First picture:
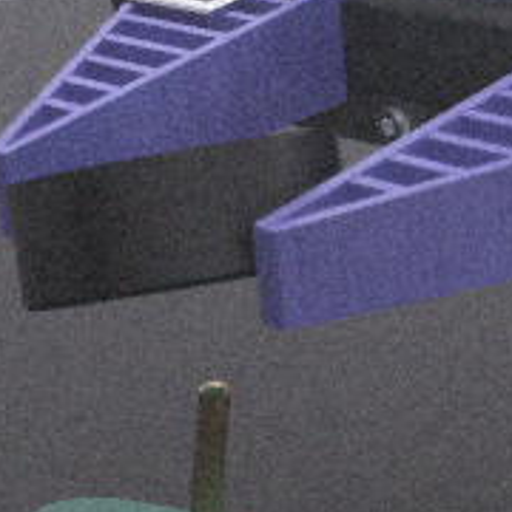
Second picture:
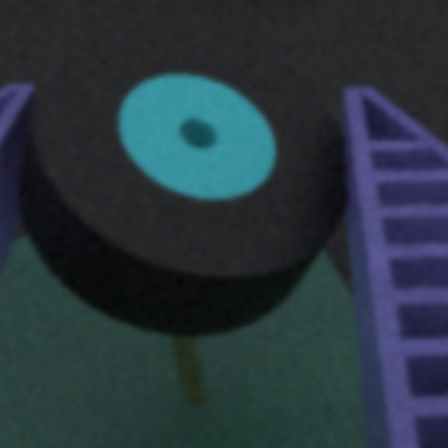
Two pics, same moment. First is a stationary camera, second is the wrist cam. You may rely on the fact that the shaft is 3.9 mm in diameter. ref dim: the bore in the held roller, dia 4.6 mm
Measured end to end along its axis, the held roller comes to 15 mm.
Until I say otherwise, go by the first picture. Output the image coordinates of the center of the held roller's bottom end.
(189, 284)
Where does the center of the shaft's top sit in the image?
(215, 384)
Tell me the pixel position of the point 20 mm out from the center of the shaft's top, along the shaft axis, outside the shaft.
(229, 223)
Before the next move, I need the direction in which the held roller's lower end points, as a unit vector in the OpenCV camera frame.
[0.17, 0.98, 0.05]
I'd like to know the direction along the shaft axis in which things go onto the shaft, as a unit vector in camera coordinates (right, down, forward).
[-0.05, 0.95, 0.31]
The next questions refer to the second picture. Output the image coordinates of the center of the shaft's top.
(175, 299)
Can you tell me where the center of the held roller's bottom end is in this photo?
(168, 205)
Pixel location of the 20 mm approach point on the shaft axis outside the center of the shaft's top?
(158, 211)
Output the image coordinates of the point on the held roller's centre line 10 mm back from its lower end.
(187, 158)
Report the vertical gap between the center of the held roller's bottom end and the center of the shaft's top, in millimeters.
13.4
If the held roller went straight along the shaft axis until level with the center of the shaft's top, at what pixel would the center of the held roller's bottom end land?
(178, 263)
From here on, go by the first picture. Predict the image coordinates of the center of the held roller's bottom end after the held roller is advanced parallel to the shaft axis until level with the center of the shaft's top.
(180, 392)
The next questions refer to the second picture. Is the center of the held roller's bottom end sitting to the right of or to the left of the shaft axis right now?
right
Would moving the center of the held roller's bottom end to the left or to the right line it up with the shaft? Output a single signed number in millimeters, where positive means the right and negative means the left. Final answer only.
-1.3
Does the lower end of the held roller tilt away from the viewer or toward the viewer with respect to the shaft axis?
away
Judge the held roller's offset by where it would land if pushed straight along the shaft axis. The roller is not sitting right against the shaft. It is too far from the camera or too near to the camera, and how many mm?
Too far from the camera, by 6.0 mm.
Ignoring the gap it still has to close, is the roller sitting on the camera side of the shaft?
No
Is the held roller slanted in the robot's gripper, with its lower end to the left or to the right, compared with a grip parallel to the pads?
left
